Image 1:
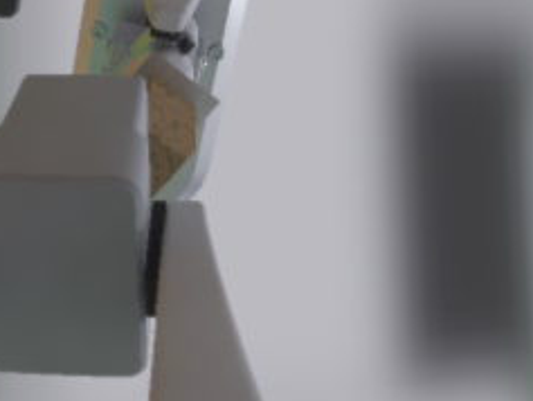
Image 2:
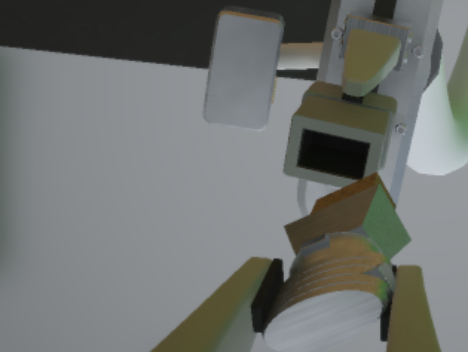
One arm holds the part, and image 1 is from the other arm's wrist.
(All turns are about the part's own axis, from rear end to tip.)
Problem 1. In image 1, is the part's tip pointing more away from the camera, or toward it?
Toward
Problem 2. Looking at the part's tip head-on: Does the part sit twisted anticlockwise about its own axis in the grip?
No
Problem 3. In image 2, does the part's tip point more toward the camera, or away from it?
Away
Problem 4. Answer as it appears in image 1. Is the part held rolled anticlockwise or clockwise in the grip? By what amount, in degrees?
Clockwise, 28 deg
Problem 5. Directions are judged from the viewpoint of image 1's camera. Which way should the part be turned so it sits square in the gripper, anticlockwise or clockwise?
Anticlockwise
